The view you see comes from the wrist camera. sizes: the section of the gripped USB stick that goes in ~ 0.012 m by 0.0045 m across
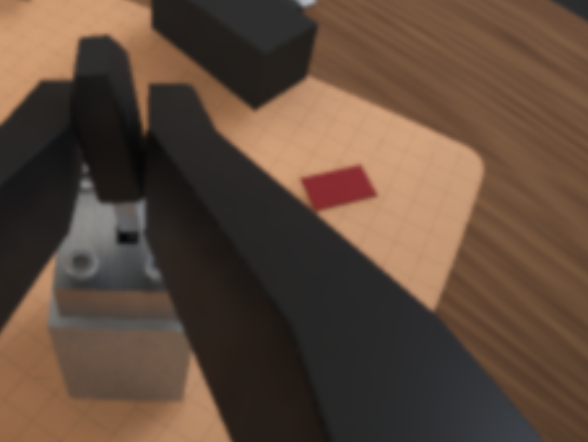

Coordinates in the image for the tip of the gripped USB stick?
(132, 207)

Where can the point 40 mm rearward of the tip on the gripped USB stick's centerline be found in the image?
(95, 65)

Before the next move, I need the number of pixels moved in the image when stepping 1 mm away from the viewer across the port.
3.7

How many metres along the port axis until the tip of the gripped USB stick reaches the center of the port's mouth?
0.008 m

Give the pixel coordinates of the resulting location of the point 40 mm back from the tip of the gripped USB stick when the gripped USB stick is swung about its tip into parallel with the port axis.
(128, 63)

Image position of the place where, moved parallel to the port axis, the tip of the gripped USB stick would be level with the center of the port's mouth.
(132, 228)

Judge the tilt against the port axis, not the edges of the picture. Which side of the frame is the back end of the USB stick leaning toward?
Left

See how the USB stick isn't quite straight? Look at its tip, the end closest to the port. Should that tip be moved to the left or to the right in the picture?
Left

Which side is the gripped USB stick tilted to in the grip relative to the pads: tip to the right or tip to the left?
right

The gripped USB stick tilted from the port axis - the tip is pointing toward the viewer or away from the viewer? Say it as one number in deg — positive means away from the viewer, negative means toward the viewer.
0

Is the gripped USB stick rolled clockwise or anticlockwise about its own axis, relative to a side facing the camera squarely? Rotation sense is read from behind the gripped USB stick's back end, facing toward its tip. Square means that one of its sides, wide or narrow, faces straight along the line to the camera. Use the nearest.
clockwise

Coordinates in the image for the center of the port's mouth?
(128, 220)

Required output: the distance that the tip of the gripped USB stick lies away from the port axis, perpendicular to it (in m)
0.002 m
